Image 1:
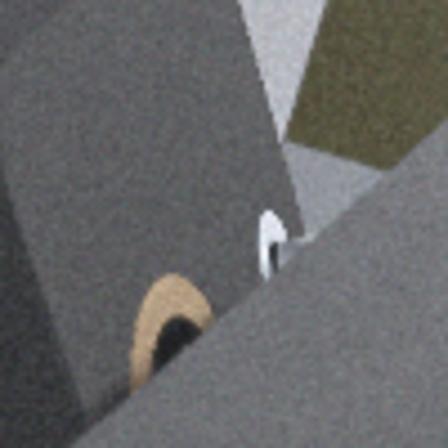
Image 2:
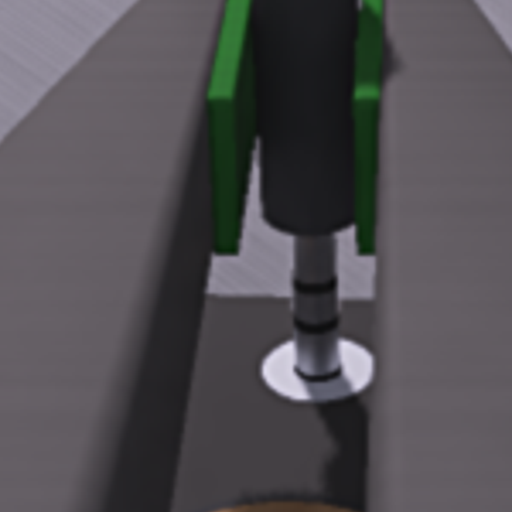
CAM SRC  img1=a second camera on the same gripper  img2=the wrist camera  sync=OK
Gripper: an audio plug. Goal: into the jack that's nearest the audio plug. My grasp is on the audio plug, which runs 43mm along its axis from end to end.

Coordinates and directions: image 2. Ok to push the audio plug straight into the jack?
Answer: Yes. It's lined up and straight, so slide it straight in.
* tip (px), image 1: (278, 262)
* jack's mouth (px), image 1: (276, 262)
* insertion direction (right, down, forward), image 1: [-0.98, 0.17, 0.06]
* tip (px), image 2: (318, 367)
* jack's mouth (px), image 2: (318, 368)
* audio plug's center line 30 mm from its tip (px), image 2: (305, 12)
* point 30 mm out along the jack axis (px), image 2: (310, 8)
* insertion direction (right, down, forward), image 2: [0.00, 0.92, 0.40]
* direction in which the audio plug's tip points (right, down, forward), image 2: [0.01, 0.90, 0.43]
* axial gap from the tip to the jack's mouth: 0.2 mm
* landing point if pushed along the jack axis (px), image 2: (318, 369)
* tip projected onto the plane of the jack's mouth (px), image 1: (276, 262)
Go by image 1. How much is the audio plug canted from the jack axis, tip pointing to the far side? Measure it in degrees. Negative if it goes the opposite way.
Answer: 2
